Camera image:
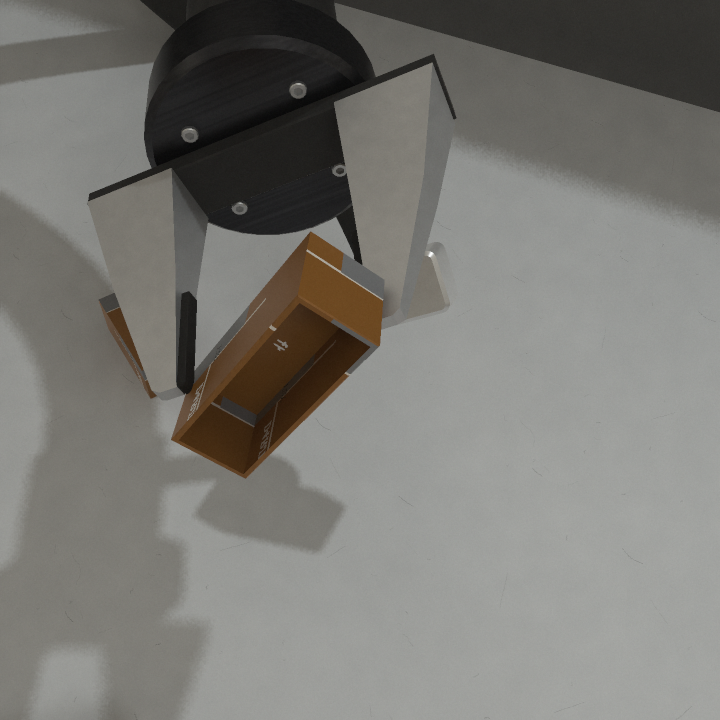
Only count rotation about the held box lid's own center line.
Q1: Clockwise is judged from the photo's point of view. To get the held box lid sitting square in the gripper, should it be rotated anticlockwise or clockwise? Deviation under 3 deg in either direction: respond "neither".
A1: clockwise
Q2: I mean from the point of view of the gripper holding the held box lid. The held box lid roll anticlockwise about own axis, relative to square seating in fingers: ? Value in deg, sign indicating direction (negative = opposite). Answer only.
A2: -31
